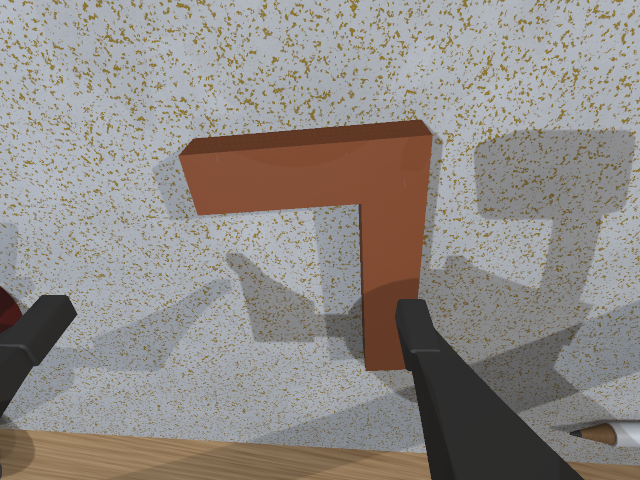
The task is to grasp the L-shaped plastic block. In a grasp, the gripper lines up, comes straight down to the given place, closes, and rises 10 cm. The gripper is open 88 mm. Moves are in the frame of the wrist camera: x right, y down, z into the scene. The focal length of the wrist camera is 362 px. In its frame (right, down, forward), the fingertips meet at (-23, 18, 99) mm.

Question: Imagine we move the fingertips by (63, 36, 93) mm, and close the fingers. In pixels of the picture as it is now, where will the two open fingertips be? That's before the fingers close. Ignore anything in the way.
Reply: (311, 341) and (477, 343)

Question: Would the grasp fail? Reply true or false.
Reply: false

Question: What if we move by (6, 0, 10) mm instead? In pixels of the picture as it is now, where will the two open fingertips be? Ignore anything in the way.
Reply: (114, 298) and (408, 302)
